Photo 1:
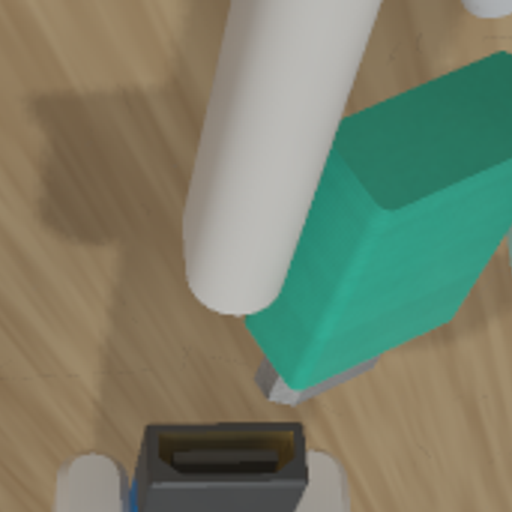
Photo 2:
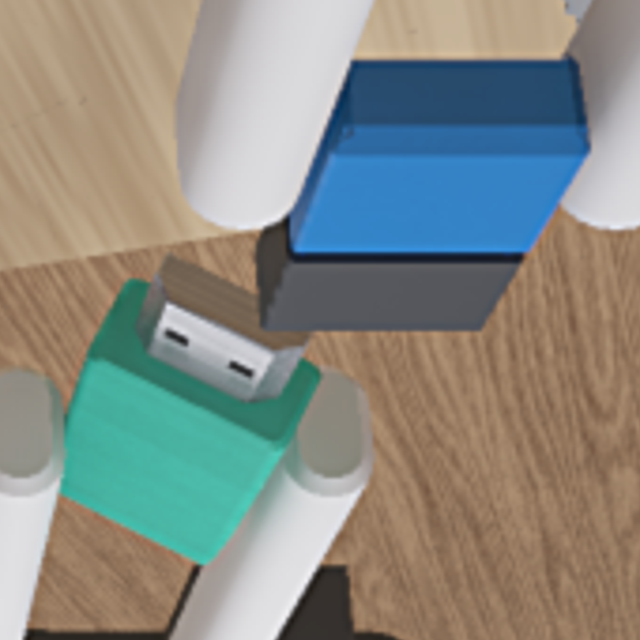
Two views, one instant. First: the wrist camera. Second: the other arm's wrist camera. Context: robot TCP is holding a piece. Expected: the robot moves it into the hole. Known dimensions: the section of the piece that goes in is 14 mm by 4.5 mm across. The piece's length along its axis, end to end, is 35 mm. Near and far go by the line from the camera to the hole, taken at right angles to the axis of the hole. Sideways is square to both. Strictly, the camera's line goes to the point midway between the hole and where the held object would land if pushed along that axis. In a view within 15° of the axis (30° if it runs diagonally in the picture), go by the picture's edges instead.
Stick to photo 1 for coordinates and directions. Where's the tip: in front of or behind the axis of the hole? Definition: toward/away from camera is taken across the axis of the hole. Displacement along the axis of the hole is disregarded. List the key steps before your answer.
Photo 1: tip at [321, 371], hole at [227, 452]
Photo 2: tip at [232, 306], hole at [366, 290]
Let g be the gap along the axis, d the offset away from photo 1's camera, and s the offset to the right in photo 1
s ≈ 6.0 mm
In photo 1 it looks 10.7 mm out along the axis: 0.5 g + 0.86 d - 0.03 s = 10.7
In photo 2 it looks 5.3 mm out along the axis: 0.57 g - 0.53 d + 0.63 s = 5.3
Solving: g = 9.4 mm, d = 7.2 mm
Answer: Behind

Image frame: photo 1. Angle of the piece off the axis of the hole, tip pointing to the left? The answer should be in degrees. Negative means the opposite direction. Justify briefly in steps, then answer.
Tip at [321, 371]
30 mm back along its center line: [424, 175]
If it were straight, that would be at [404, 178]
The difference has a component of 17.4 px to the right
At about 12.1 px/mm, that's 17.4 / 12.1 = 1.4 mm
Its tail end leans asin(1.4 / 30) = 3° that way, so its tip points to the left
Answer: 3

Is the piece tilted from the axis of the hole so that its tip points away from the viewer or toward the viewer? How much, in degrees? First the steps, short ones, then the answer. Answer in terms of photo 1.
Tip at [321, 371]
30 mm back along its center line: [424, 175]
If it were straight, that would be at [404, 178]
The difference has a component of 10.0 px away from the viewer
At about 9.84 px/mm, that's 10.0 / 9.84 = 1.0 mm
Its tail end leans asin(1.0 / 30) = 2° that way, so its tip points toward the viewer
Answer: 2° toward

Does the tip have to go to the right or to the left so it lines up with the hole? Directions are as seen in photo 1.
Left

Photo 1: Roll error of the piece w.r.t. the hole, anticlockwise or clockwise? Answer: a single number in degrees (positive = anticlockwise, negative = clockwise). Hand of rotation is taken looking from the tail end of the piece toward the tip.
28

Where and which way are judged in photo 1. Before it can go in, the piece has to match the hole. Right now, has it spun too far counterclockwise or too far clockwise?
counterclockwise
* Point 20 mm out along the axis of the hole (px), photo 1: [263, 350]
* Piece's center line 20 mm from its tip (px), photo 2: [178, 418]
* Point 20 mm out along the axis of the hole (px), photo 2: [307, 413]
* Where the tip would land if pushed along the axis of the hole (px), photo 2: [255, 243]
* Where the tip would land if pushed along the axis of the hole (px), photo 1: [301, 417]

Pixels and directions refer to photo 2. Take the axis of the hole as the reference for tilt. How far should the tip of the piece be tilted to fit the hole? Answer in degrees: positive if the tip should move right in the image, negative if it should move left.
-3°

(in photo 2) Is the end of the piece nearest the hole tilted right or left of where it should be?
right
